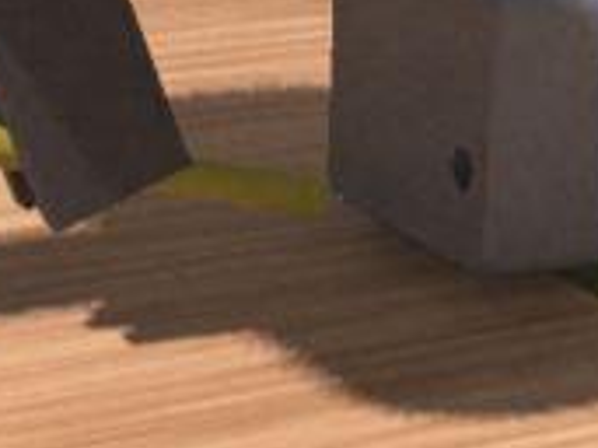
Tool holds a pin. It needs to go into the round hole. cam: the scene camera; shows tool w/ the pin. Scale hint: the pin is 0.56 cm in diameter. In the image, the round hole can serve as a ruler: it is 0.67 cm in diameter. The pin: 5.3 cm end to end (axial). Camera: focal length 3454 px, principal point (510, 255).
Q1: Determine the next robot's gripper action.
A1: Tilt the pin's rear end 13.0 degrees down in the image, pivoting on its tip. Move the pin 2 mm up in the image and 1 mm away from the camera. Then slide it straight in.
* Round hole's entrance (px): (461, 168)
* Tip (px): (318, 197)
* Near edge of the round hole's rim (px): (471, 167)
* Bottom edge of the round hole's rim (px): (463, 190)
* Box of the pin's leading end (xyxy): [310, 178, 327, 215]
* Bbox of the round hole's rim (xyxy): [450, 146, 471, 190]
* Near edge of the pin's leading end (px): (327, 196)
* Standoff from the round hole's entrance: 25 mm
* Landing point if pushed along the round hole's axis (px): (466, 182)
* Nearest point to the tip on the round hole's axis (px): (313, 182)
